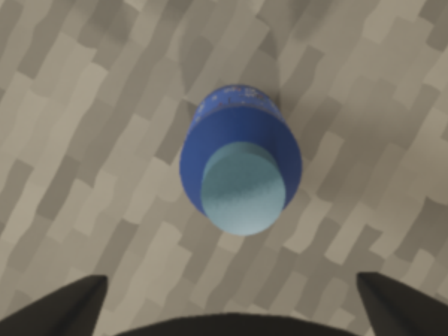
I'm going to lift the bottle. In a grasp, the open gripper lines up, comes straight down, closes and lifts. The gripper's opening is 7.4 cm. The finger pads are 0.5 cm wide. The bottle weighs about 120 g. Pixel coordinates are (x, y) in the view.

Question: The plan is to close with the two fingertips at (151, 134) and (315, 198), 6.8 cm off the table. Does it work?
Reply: Yes
